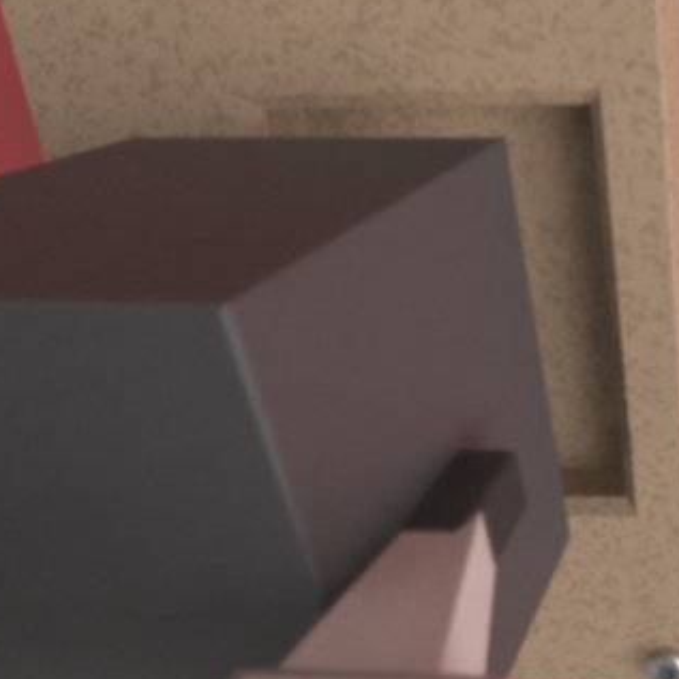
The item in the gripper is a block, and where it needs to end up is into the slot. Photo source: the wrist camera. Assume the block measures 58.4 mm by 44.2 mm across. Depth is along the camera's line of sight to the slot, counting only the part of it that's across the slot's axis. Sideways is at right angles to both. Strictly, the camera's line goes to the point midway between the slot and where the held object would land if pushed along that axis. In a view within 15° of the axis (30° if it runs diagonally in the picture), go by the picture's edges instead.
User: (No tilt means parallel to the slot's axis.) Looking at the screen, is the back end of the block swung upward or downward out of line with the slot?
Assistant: downward

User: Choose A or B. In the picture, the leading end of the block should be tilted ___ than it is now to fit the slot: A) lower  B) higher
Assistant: A

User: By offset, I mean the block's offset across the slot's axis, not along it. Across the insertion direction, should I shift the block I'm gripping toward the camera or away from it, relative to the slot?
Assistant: I should shift it toward the camera.
